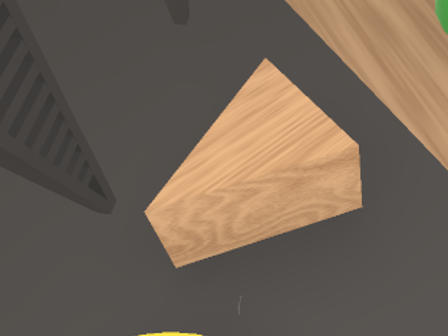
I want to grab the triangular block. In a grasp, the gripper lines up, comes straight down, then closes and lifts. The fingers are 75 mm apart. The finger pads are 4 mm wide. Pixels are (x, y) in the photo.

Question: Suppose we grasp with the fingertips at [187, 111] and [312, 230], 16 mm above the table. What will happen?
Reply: It's held firmly, and lifts cleanly.
